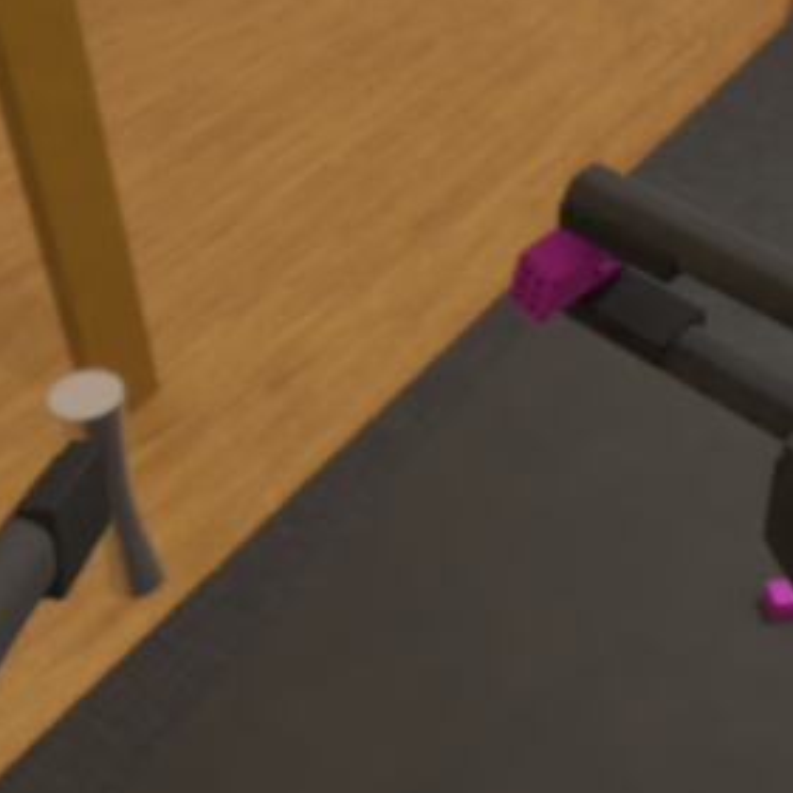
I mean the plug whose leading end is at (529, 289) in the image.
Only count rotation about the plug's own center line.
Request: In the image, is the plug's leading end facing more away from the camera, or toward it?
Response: toward
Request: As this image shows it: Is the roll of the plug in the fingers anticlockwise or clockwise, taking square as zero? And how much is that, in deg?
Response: clockwise, 15.7 degrees
